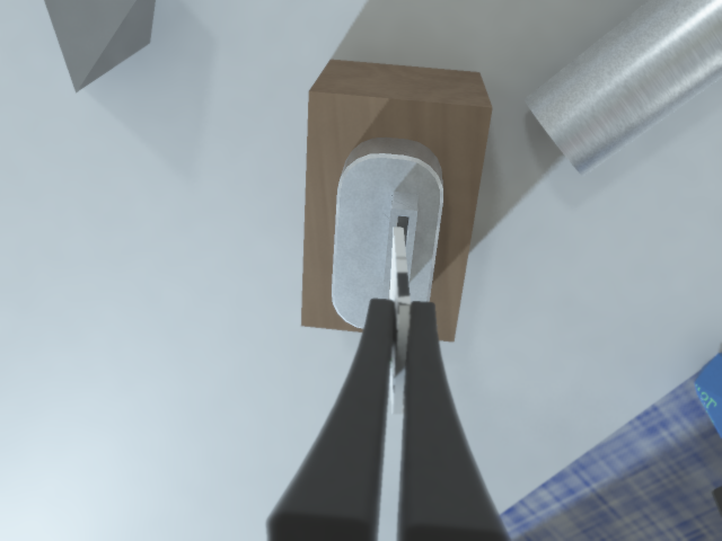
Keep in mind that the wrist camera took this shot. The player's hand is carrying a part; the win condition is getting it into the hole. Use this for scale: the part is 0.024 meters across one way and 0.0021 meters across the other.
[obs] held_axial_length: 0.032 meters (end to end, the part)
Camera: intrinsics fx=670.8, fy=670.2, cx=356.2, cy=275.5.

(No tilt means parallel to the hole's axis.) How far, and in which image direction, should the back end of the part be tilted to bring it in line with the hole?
4° to the left
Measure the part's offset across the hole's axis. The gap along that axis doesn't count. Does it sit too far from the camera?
No.
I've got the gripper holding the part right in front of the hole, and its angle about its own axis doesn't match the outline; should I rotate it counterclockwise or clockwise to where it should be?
Rotate it 3° clockwise.
